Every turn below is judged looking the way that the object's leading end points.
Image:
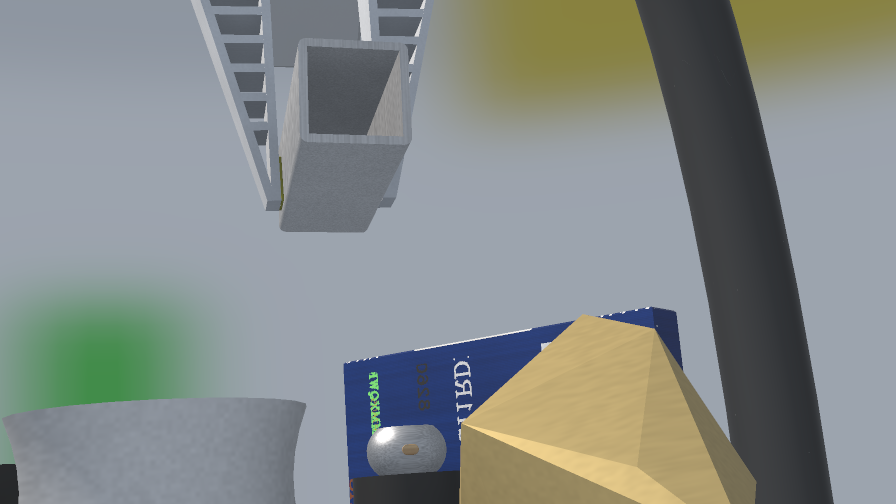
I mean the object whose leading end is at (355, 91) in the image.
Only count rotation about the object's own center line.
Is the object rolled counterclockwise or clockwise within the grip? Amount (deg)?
3° counterclockwise
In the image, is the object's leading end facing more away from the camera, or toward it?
toward
